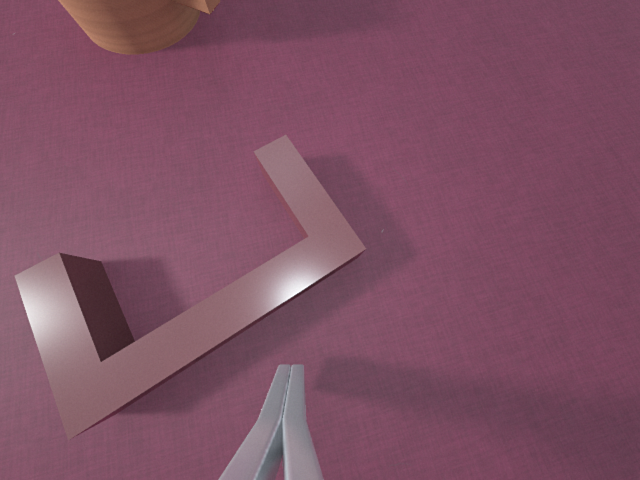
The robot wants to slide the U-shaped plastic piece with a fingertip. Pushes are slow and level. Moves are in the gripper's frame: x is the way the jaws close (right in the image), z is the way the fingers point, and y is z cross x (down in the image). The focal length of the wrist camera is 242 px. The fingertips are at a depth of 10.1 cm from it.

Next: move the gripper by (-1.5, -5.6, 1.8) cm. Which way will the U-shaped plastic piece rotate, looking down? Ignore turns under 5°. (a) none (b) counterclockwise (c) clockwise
b

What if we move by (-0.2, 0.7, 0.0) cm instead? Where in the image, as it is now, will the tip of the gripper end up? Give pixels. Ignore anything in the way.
(286, 398)

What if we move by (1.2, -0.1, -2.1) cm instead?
(320, 417)
